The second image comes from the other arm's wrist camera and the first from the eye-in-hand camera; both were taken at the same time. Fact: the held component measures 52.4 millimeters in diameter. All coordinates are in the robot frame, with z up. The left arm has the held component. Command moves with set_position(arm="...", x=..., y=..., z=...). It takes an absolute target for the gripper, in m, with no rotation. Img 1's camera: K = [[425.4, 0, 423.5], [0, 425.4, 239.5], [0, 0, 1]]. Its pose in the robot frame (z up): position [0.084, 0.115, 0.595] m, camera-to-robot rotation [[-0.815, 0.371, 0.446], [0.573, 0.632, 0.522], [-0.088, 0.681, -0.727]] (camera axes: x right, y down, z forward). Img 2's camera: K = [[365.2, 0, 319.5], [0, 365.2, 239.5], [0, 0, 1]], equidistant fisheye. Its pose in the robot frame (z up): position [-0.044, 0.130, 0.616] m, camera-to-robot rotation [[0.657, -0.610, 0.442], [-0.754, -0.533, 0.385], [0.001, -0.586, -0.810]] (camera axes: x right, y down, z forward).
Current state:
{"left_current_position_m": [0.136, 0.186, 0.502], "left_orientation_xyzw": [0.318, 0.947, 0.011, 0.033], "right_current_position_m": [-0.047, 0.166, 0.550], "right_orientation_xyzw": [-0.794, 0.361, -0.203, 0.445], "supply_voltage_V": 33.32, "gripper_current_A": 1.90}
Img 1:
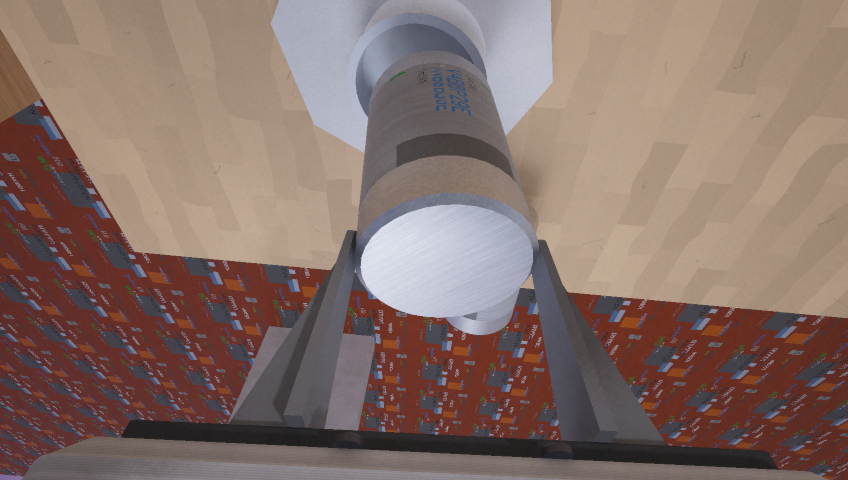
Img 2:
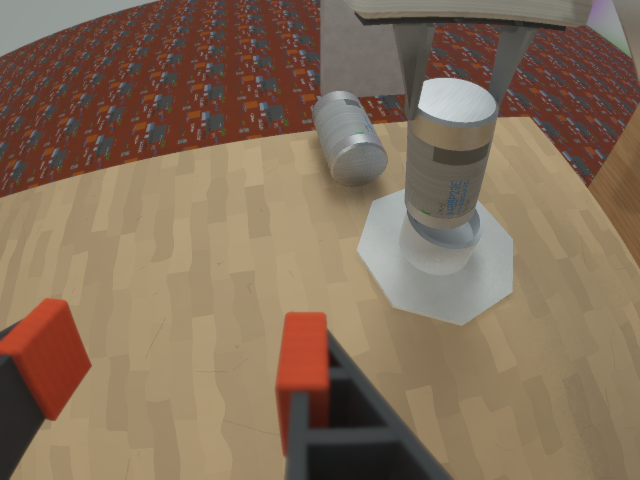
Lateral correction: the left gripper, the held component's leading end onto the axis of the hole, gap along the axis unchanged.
set_position(arm="left", x=0.140, y=0.178, z=0.502)
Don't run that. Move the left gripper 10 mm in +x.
set_position(arm="left", x=0.146, y=0.186, z=0.502)
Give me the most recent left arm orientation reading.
[0.318, 0.947, 0.011, 0.033]
